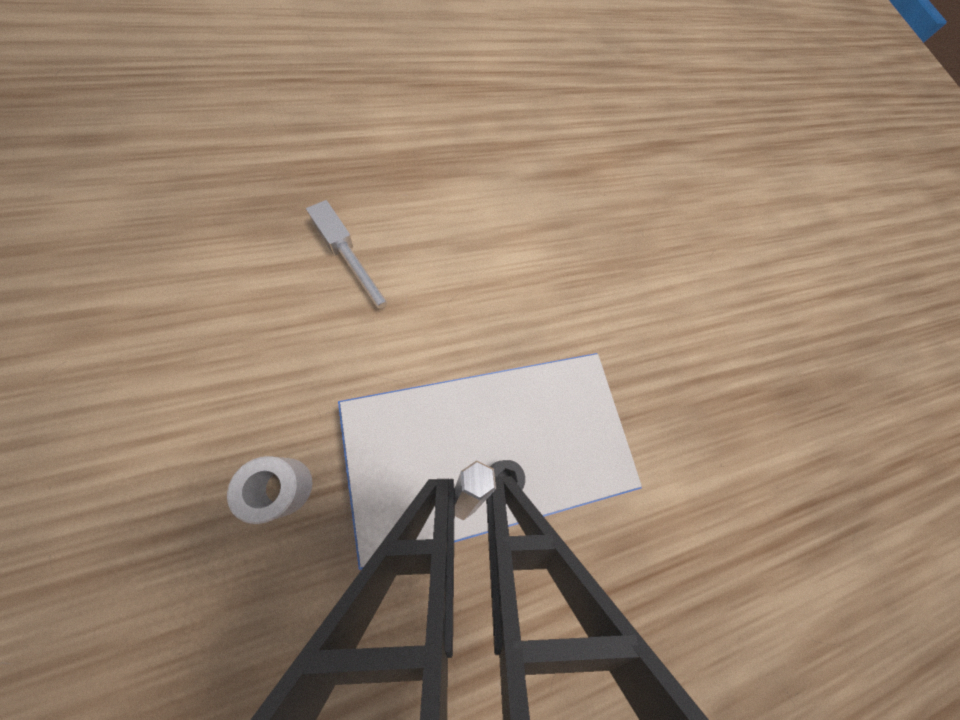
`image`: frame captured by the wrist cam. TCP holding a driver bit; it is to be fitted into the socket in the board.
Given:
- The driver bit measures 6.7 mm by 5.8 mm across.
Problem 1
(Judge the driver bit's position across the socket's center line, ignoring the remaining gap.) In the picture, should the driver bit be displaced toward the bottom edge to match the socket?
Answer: No
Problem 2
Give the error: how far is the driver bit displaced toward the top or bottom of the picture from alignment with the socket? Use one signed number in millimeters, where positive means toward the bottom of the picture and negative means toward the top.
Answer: +5.4 mm
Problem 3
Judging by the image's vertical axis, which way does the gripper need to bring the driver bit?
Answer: Up
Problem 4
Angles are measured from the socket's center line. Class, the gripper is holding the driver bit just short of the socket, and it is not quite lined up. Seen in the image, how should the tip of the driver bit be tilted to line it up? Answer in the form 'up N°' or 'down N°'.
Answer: up 13.0°
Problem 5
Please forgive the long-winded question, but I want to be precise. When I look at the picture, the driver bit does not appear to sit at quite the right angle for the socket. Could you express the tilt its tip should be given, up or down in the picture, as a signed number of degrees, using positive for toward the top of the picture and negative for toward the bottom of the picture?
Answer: +13.0°
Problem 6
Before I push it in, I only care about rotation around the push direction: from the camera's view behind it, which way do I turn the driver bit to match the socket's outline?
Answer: Counterclockwise
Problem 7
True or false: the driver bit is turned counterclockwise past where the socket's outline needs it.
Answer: False
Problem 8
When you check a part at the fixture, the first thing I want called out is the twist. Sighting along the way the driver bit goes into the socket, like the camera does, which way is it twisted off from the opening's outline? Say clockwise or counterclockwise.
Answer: clockwise
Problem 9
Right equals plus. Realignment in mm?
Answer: 22.4 mm
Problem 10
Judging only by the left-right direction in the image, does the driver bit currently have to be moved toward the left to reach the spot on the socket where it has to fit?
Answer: No
